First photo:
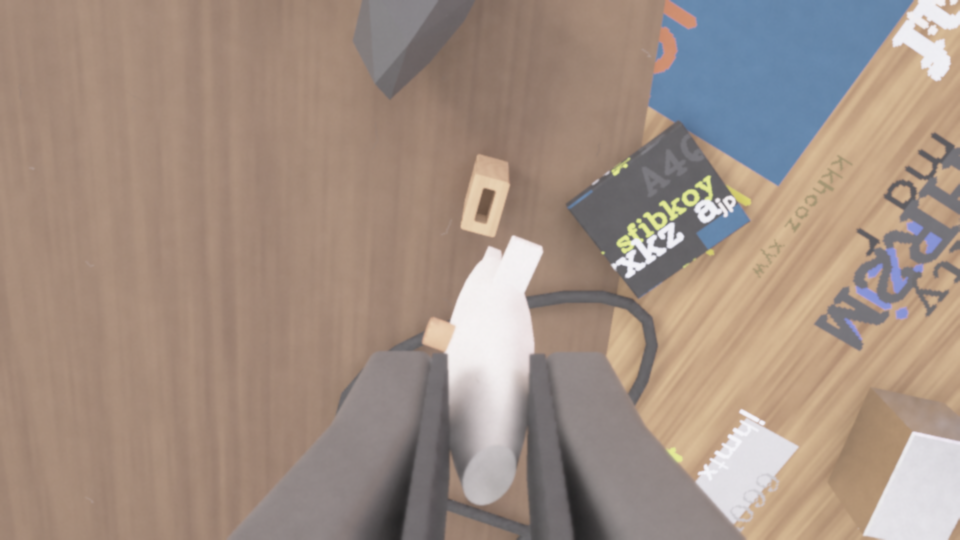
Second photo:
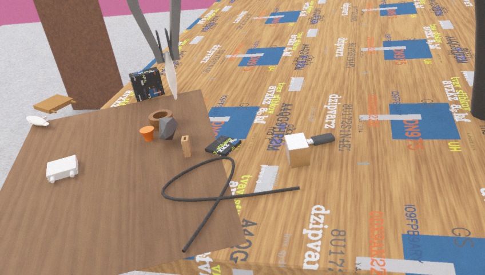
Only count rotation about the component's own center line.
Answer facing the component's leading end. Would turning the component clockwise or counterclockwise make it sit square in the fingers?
clockwise
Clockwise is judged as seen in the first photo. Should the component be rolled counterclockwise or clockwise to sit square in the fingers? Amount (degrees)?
21.9° counterclockwise
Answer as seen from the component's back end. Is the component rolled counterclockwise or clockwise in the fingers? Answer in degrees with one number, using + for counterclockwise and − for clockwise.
-21.9
